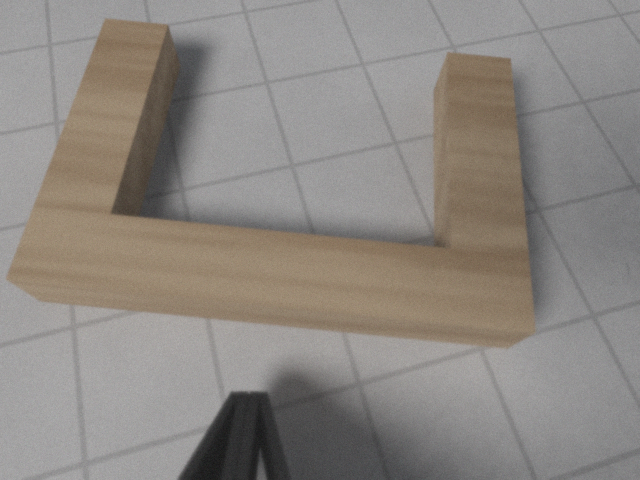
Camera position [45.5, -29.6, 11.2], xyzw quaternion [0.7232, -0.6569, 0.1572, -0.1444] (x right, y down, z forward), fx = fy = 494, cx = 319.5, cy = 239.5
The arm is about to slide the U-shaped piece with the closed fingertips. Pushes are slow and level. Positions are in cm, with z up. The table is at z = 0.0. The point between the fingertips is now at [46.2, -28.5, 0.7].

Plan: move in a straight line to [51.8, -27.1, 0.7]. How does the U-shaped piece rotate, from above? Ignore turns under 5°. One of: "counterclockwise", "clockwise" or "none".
clockwise

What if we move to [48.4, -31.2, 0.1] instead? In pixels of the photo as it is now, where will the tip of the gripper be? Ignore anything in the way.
[383, 332]
